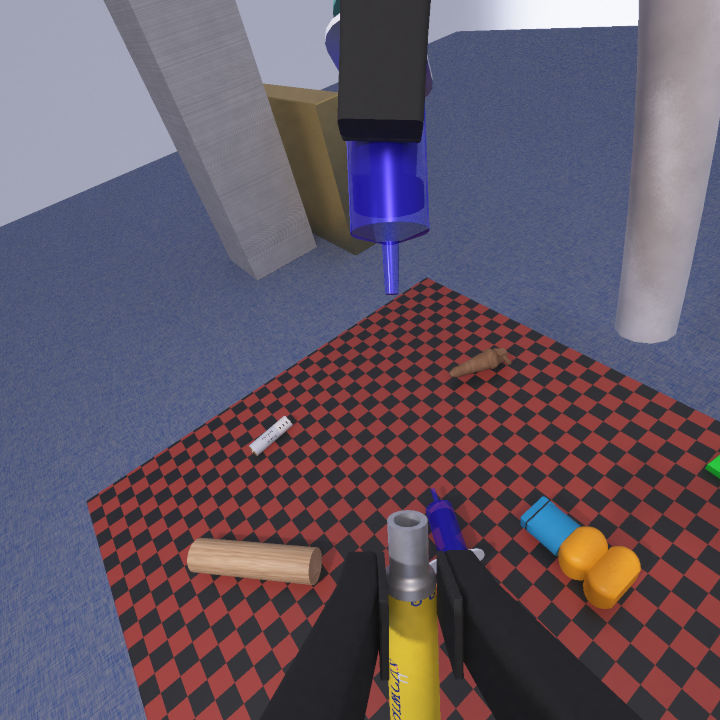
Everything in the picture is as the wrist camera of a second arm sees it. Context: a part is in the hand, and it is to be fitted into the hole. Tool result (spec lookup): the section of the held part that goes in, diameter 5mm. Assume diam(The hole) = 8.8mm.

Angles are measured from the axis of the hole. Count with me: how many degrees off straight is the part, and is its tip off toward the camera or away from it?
7 degrees, toward the camera.

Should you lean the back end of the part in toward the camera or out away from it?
toward

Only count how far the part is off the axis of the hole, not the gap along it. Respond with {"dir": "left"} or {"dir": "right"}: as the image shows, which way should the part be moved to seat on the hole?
{"dir": "right"}
